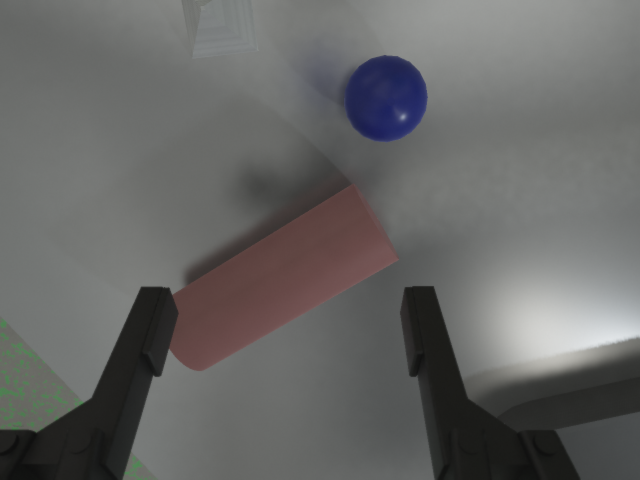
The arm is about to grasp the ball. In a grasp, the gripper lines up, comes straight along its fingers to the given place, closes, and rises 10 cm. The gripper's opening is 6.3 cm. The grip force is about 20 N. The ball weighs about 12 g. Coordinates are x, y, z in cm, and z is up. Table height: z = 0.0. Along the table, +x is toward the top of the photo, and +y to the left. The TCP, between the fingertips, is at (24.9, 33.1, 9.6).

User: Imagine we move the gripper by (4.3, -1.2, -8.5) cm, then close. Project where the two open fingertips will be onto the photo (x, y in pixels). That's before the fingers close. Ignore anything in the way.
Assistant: (255, 117) and (405, 117)

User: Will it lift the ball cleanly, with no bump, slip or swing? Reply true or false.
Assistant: false

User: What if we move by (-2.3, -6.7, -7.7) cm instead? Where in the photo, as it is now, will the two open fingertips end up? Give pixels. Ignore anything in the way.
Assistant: (380, 269) and (521, 269)

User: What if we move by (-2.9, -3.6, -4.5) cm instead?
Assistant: (310, 316) and (472, 315)

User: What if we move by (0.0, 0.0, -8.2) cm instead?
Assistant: (231, 217) and (373, 216)

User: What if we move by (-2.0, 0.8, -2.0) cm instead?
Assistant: (174, 326) and (364, 326)

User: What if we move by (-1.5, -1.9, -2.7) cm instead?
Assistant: (258, 303) and (442, 303)

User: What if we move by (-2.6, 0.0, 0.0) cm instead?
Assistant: (183, 378) and (396, 378)
